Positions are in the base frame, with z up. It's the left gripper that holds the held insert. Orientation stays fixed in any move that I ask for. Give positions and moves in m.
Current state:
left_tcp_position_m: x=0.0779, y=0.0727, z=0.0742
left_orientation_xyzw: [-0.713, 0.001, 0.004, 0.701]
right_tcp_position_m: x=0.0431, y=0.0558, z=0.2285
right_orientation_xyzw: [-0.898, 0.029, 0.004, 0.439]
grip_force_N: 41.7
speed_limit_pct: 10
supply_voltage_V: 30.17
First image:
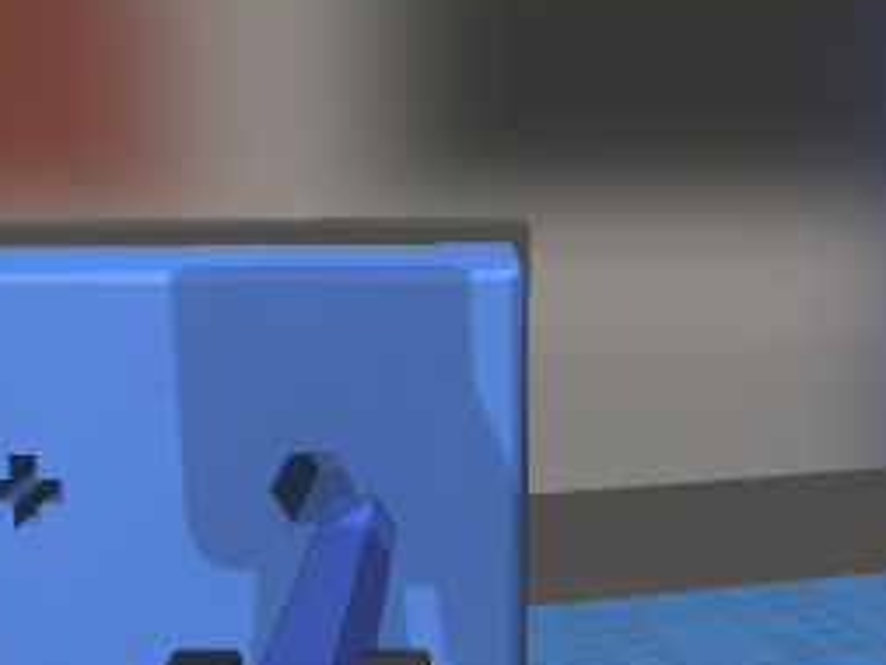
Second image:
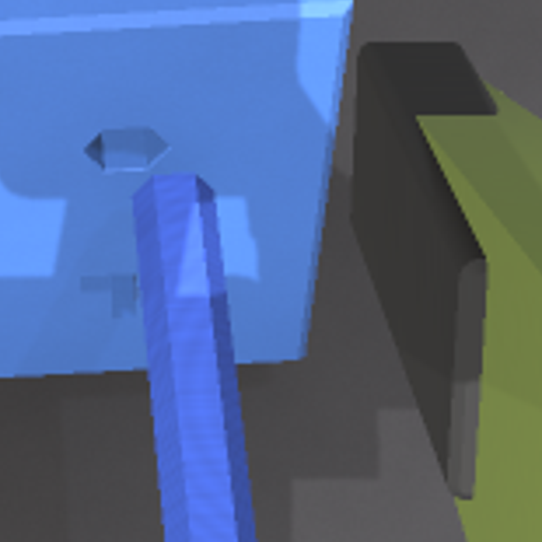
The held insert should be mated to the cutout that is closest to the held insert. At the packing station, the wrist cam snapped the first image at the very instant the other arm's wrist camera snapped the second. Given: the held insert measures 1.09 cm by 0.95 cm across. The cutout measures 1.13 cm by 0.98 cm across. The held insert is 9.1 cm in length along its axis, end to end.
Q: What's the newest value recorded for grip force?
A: 41.7 N
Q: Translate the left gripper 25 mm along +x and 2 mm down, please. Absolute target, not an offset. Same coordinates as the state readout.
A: x=0.1029, y=0.0727, z=0.0722
